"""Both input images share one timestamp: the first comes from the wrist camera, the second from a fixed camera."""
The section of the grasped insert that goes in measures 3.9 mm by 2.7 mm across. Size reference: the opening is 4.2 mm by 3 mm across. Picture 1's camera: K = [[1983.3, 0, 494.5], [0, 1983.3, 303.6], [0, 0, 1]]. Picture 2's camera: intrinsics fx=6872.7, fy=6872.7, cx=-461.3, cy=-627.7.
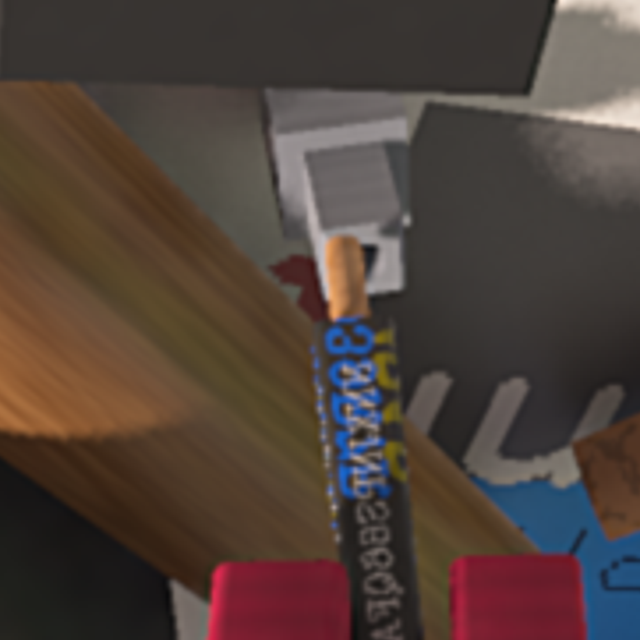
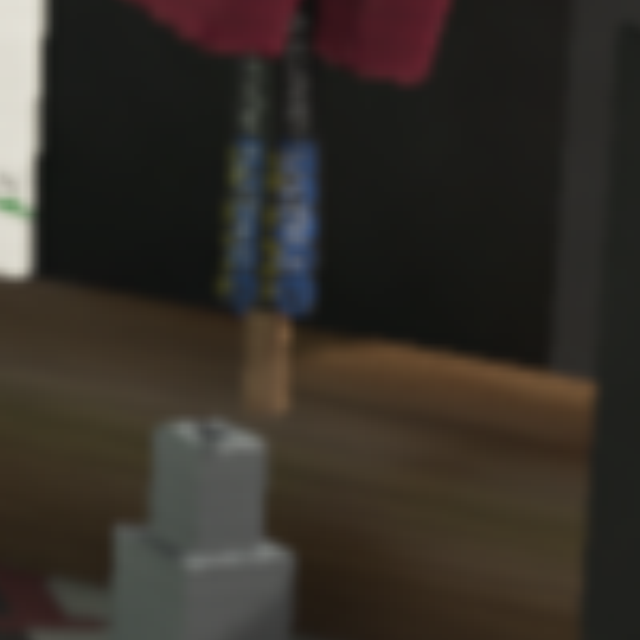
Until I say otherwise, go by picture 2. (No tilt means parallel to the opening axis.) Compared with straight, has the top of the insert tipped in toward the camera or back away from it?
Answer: It has tipped 10 degrees back away from the camera.

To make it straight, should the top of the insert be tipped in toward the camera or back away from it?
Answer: It should be tipped 10 degrees in toward the camera.

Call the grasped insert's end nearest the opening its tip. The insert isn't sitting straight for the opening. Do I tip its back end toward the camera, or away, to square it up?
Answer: Toward

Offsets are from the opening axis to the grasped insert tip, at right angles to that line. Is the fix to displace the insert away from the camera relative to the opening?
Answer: Yes

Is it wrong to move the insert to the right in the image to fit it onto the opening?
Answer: Yes

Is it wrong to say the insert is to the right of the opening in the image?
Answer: No
